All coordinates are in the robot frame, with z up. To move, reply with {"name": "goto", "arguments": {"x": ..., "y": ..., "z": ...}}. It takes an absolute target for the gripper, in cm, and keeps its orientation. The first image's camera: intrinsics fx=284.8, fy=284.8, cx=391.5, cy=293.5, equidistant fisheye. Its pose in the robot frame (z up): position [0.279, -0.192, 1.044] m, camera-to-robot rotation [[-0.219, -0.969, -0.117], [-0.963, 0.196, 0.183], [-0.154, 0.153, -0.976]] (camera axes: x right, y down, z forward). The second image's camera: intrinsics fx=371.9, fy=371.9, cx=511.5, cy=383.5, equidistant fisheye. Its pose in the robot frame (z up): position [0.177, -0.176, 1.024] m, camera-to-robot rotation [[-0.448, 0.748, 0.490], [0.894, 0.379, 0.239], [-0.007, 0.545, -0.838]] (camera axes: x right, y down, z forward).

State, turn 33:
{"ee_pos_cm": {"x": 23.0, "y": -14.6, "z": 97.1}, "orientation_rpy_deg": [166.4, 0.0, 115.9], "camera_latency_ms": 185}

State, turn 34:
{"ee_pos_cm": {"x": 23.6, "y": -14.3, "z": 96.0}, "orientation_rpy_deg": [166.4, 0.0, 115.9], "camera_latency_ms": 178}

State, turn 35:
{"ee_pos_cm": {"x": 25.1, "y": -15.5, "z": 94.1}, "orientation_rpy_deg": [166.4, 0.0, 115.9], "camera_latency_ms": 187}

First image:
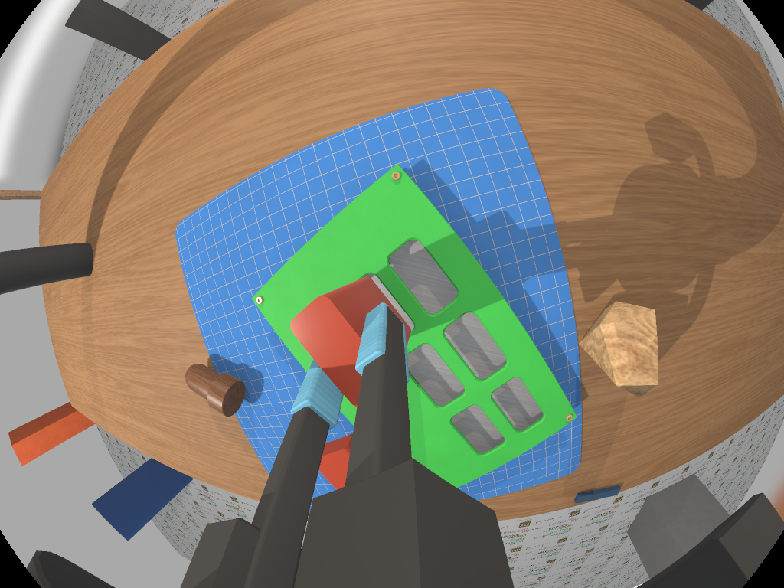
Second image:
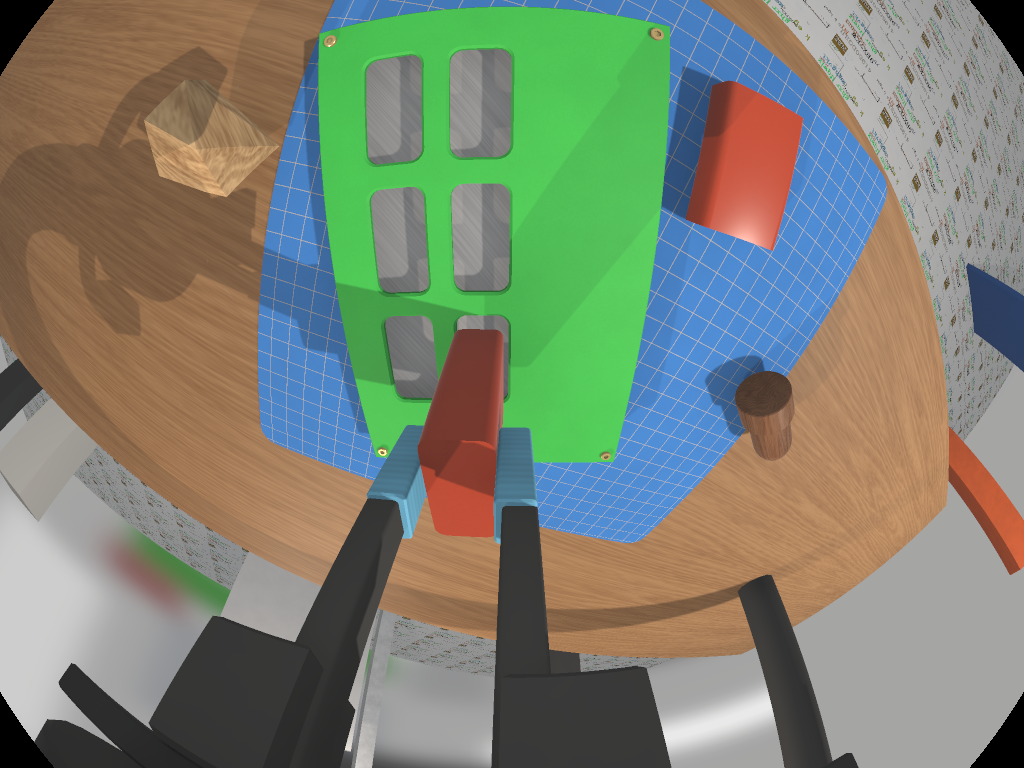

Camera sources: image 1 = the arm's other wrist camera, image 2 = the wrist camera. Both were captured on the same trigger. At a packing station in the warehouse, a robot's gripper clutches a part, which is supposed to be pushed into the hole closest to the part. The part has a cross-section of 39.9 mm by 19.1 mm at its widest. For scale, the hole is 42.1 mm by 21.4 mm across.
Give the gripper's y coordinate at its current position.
-15.5

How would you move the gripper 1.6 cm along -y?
{"name": "goto", "arguments": {"x": 25.1, "y": -17.1, "z": 94.1}}

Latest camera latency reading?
187 ms

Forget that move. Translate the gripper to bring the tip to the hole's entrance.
{"name": "goto", "arguments": {"x": 25.1, "y": -15.4, "z": 93.1}}

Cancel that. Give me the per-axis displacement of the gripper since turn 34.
{"x": 1.5, "y": -1.2, "z": -1.9}
